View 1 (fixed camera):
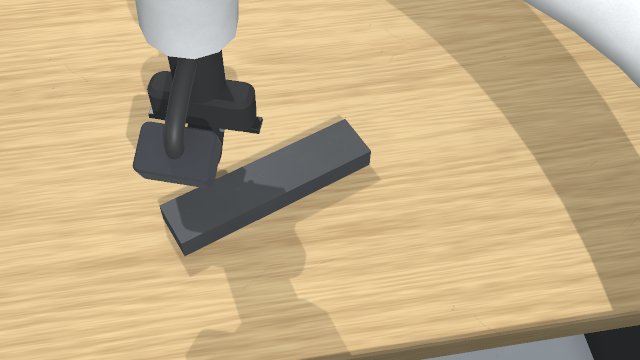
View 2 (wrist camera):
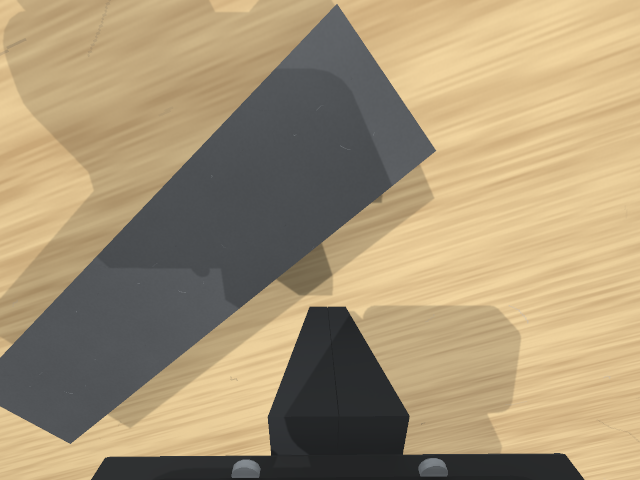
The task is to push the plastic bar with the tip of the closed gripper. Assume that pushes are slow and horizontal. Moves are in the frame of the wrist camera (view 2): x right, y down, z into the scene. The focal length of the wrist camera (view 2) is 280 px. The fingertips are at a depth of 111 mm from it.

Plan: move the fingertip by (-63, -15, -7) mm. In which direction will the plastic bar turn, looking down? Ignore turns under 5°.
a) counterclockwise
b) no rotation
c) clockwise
b

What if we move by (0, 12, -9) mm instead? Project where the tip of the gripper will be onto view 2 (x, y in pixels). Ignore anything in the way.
(328, 353)
